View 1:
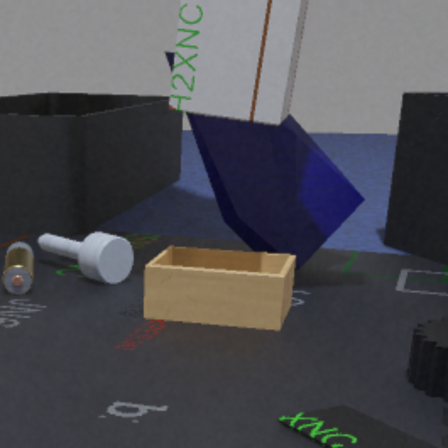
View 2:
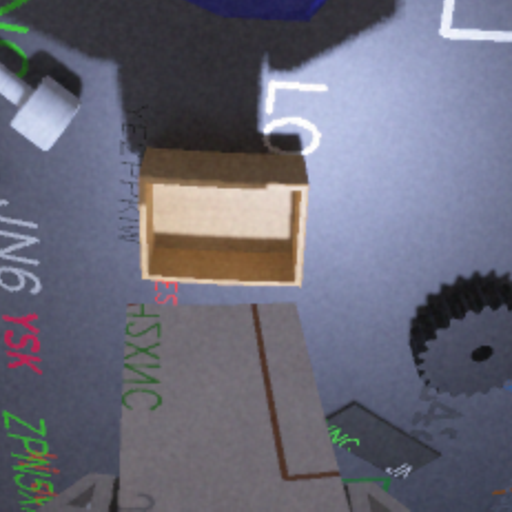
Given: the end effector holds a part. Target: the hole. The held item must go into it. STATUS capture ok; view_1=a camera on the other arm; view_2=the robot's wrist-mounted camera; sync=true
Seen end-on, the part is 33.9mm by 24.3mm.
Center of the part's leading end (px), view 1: (230, 113)
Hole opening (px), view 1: (222, 259)
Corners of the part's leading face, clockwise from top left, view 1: (170, 110), (186, 102), (286, 116), (277, 125)
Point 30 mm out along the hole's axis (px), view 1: (229, 164)
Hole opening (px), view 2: (222, 236)
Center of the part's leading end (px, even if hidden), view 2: (211, 341)
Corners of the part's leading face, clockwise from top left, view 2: (130, 303), (292, 302), (286, 372), (136, 374)
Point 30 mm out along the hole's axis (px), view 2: (218, 304)
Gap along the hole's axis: 45.1 mm
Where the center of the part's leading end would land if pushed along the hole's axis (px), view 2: (218, 232)
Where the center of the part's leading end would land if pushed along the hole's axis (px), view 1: (220, 258)

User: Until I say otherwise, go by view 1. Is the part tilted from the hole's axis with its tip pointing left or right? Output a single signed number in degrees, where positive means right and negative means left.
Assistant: -5

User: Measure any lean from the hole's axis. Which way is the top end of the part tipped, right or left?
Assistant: It's tipped right.

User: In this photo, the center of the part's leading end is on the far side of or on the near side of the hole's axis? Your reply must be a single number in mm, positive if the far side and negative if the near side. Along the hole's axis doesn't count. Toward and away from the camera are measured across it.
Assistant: 1.4

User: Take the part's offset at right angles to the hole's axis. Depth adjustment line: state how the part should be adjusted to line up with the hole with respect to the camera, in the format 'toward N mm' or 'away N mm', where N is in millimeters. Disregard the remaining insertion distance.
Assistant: toward 1.4 mm

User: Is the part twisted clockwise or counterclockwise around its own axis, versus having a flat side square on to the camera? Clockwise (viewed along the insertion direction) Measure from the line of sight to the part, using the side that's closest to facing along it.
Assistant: Clockwise

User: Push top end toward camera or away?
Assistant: away

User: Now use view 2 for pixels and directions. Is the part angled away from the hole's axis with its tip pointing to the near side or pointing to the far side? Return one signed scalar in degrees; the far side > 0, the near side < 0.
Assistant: -4

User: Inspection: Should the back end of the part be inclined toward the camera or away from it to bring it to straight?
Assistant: The back end should be inclined 4° toward the camera.

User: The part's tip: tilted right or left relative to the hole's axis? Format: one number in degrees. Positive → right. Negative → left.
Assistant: -6

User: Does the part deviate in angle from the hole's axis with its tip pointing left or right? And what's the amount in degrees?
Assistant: Left, 6°
